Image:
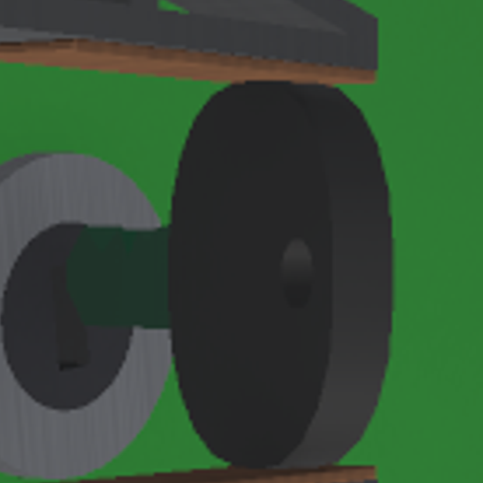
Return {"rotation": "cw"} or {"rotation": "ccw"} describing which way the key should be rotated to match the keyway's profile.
{"rotation": "ccw"}
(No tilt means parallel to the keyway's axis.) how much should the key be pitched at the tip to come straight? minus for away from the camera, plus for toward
+28°
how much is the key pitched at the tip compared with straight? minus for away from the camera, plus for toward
-28°
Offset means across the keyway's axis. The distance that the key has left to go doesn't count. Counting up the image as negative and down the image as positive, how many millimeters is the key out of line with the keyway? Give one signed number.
-3 mm
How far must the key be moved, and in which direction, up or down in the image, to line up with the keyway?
3 mm down
